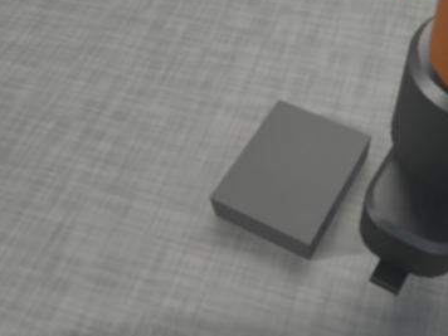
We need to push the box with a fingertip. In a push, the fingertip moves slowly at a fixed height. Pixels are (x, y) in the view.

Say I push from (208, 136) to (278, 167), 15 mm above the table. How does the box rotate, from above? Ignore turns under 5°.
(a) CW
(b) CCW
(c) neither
c
